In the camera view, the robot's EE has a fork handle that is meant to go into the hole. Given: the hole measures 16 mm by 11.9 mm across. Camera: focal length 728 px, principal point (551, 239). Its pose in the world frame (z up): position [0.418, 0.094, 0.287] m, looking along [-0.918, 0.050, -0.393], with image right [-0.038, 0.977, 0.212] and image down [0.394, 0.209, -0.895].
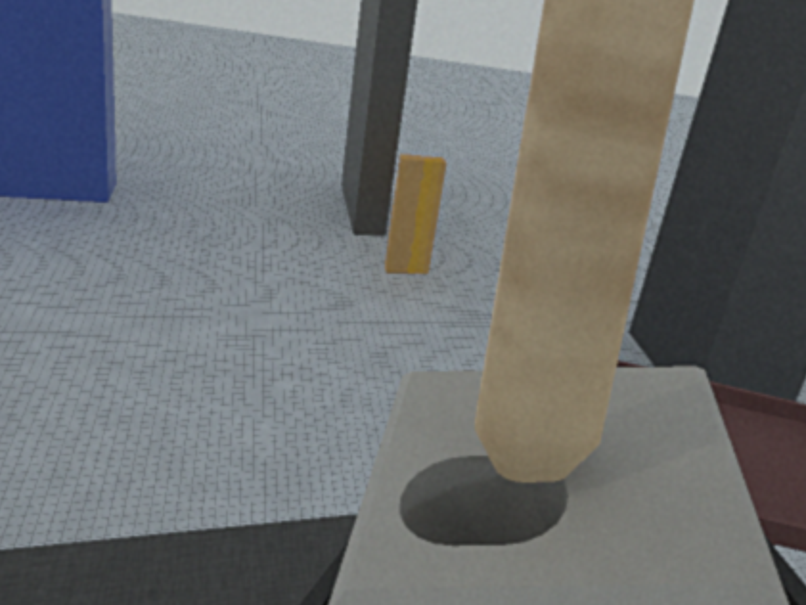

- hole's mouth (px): (484, 497)
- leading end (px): (531, 466)
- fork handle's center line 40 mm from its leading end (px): (609, 53)
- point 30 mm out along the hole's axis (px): (464, 201)
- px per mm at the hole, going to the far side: 7.5
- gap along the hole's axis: 1.0 mm
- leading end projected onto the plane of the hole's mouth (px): (531, 474)
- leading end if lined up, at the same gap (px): (483, 488)
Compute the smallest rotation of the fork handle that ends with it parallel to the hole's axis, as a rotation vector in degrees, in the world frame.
[11, 9, 2]
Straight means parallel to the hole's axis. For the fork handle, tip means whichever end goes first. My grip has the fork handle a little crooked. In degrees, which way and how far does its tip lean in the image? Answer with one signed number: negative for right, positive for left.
12°
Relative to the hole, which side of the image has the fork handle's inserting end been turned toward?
Left
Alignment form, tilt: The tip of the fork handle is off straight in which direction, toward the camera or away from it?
The tip is off straight by 8° toward the camera.
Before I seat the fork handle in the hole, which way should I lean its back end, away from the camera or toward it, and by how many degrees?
Toward the camera, by 8 degrees.
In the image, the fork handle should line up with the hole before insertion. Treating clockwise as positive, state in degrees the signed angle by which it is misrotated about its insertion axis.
-16°
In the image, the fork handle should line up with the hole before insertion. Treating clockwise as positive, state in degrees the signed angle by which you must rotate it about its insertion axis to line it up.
+16°
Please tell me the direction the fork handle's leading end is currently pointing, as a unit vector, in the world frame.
[0.15, 0.04, -0.99]
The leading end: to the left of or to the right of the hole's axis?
right
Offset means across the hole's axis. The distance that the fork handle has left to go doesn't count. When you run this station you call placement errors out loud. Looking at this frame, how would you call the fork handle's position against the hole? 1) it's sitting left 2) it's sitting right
2
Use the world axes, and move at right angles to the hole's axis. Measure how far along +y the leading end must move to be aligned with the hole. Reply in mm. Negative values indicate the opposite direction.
-4.2
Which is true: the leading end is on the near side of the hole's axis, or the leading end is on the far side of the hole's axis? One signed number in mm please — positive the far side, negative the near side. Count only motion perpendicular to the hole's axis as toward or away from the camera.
2.6
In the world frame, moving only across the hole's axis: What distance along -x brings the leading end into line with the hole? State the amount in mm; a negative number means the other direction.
-3.2
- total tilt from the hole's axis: 14°
